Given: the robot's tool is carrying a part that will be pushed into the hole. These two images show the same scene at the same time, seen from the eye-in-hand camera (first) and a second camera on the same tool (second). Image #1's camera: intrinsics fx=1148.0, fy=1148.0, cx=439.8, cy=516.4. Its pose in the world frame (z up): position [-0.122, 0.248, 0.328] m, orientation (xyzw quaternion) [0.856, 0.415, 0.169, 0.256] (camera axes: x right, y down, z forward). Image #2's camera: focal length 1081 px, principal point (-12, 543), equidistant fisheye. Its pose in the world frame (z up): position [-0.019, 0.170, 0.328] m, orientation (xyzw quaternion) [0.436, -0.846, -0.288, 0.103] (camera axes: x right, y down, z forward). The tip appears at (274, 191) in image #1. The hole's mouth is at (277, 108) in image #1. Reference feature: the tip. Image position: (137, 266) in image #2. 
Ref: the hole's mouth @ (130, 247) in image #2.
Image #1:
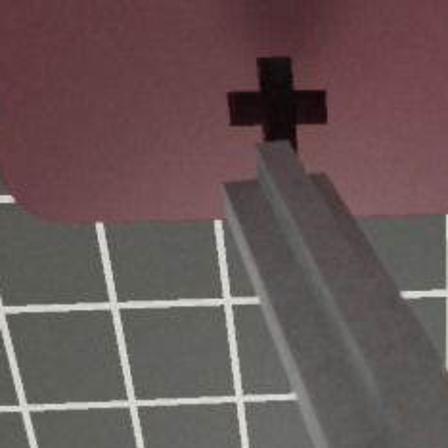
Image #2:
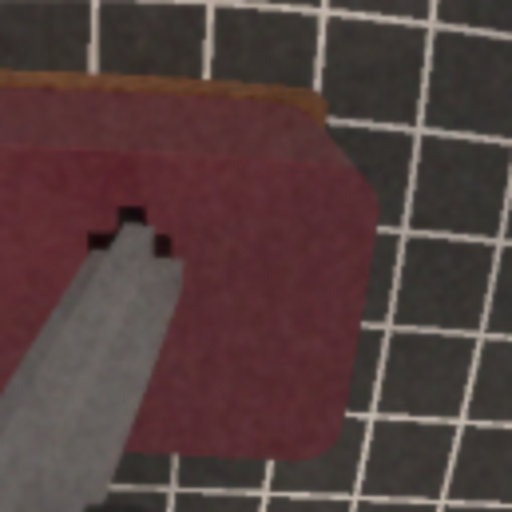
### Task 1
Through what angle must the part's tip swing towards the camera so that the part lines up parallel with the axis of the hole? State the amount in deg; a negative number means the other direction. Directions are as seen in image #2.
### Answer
+2
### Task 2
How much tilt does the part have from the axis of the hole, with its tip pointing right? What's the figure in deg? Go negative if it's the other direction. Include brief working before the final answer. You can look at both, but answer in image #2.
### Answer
Tip at (137, 266)
50 mm back along its center line: (76, 391)
If it were straight, that would be at (154, 400)
The difference has a component of 76.3 px left
At about 7.52 px/mm, that's 76.3 / 7.52 = 10.1 mm
Its tail end leans asin(10.1 / 50) = 12° that way, so its tip points right
Final answer: +12
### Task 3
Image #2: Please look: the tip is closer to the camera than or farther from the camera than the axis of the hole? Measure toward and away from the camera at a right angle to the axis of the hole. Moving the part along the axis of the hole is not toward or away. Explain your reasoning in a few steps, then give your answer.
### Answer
Image #2: tip at (137, 266), hole at (130, 247)
Image #1: tip at (274, 191), hole at (277, 108)
Let g be the gap along the axis, d the offset away from image #2's camera, and s the offset to the right in image #2
s ≈ 0.9 mm
In image #2 it looks 3.6 mm out along the axis: 0.34 g + 0.94 d - 0.01 s = 3.6
In image #1 it looks 12.2 mm out along the axis: 0.28 g - 0.89 d + 0.36 s = 12.2
Solving: g = 25.4 mm, d = -5.4 mm
Final answer: Closer
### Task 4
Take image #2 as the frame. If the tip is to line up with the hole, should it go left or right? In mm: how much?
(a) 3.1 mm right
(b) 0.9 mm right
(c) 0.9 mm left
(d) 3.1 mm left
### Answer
c
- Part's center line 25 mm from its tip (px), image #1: (305, 252)
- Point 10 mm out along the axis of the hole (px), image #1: (275, 125)
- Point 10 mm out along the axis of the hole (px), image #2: (132, 264)
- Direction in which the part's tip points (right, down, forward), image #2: [0.28, -0.55, 0.78]
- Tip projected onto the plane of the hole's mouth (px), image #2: (131, 221)
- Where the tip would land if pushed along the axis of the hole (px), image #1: (280, 140)
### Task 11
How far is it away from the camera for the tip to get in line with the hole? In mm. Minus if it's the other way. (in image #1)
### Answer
-5.3
